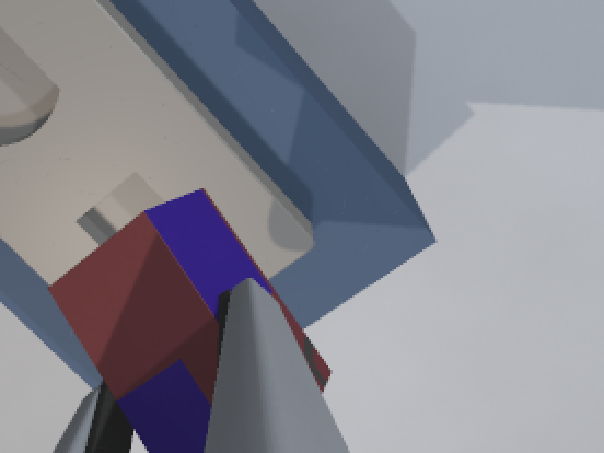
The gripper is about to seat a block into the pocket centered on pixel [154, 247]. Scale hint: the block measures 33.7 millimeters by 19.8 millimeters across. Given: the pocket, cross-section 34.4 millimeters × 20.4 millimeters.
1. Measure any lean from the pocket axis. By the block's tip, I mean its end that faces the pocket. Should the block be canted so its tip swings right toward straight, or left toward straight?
Left

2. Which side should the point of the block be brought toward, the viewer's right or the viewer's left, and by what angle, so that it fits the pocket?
The viewer's left, 20°

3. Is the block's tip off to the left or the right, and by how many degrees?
The right, 20°

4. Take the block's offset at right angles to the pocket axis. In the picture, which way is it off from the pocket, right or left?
right

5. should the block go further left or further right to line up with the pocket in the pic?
further left

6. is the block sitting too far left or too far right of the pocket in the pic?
too far right

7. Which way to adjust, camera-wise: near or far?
Far.

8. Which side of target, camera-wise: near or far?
Near.

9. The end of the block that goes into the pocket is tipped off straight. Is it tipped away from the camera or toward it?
away
